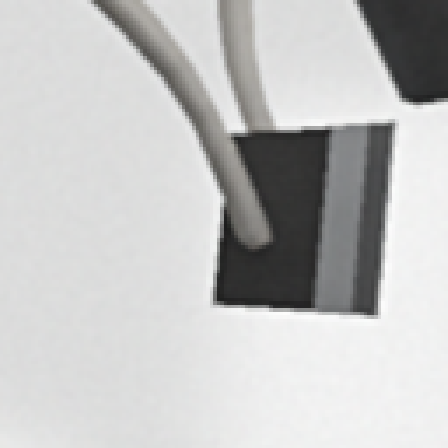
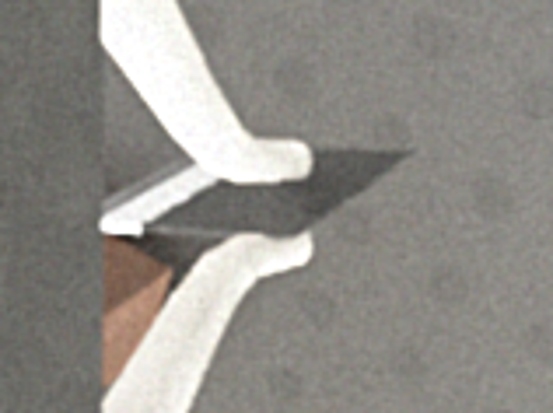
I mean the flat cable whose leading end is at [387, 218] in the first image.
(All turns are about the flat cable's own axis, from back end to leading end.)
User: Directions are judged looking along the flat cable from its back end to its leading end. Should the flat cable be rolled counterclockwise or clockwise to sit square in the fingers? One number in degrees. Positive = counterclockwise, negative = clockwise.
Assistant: -19.9
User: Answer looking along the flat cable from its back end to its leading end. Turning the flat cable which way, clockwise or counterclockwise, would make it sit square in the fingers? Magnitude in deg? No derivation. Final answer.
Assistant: 19.9 degrees clockwise
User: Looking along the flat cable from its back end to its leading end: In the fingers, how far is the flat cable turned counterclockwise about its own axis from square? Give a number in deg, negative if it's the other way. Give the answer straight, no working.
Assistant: 19.9
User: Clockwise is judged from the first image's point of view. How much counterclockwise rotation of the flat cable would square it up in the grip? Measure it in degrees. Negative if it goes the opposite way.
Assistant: 19.9
